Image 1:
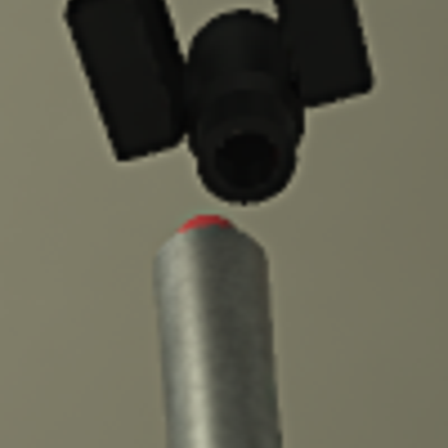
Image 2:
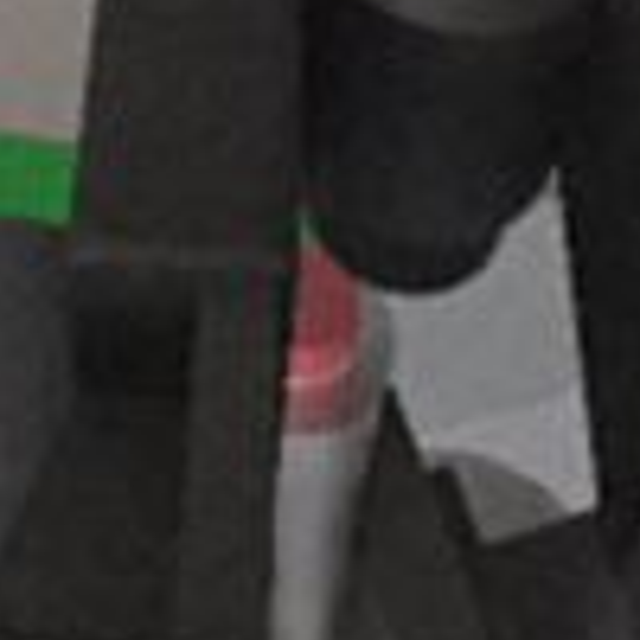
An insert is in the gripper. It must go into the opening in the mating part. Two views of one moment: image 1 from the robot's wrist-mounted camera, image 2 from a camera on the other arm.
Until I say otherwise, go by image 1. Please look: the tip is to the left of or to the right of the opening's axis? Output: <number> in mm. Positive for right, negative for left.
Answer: -5
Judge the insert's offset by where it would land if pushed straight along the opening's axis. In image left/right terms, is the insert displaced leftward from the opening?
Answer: Yes
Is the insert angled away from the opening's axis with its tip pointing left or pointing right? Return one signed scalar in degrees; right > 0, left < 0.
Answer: -2
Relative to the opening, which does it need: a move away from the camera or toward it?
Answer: toward
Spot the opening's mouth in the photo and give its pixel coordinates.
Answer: [246, 161]
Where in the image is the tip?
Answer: [207, 240]
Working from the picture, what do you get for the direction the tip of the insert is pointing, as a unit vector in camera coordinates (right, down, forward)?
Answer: [0.06, -0.63, 0.77]
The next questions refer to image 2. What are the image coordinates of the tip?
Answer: [304, 295]
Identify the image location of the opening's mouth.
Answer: [403, 195]
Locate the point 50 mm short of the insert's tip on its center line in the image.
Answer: [290, 543]
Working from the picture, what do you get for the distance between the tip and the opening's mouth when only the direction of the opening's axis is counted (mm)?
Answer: 14 mm
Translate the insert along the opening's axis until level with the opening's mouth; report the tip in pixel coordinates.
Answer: [318, 183]
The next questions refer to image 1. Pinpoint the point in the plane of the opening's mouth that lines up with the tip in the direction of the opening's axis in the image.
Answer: [207, 175]
